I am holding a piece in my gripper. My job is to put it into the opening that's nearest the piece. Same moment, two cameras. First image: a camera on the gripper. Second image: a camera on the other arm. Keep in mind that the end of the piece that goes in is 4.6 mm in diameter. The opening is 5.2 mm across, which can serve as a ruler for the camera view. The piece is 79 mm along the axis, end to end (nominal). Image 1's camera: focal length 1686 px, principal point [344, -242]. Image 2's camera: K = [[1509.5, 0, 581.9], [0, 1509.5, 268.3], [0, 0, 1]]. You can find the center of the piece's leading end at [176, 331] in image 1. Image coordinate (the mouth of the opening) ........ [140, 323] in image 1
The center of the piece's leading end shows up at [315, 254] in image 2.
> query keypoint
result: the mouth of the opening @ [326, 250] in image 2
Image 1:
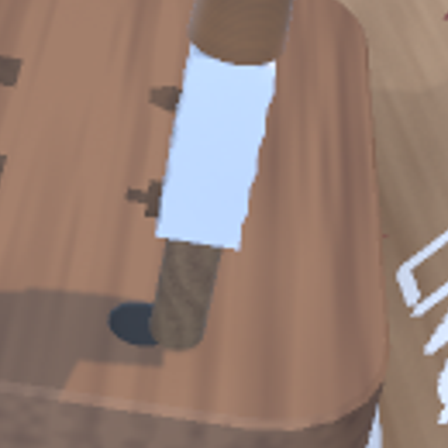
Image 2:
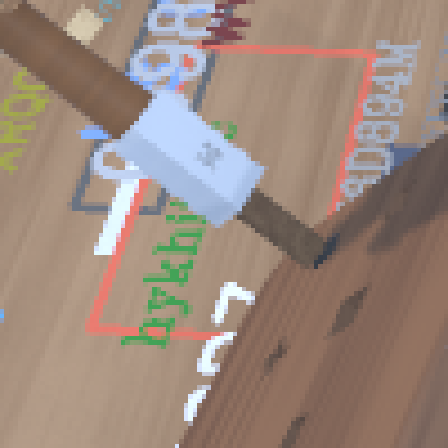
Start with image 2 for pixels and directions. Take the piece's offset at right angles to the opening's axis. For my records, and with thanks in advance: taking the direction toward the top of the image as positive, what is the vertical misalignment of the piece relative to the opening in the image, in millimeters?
-1.3 mm

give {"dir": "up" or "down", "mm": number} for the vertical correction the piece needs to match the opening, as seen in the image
{"dir": "up", "mm": 1.3}

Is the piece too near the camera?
No
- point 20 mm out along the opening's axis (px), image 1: [182, 120]
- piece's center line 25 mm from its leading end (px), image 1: [228, 80]
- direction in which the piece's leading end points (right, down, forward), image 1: [-0.20, 0.91, 0.37]
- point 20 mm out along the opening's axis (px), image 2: [199, 162]
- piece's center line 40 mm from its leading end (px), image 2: [61, 62]
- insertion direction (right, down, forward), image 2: [0.74, 0.56, 0.39]
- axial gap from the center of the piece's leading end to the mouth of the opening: 0.2 mm
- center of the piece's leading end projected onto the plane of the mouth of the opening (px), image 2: [316, 255]
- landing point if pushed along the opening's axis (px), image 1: [176, 333]

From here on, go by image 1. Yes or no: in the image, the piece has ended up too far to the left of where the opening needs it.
No

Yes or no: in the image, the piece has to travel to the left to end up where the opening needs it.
Yes

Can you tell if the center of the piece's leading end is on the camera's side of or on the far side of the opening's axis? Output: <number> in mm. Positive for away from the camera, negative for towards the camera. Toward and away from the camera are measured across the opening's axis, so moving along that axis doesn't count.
-0.4

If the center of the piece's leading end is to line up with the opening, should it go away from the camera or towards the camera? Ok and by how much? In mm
away, 0.4 mm
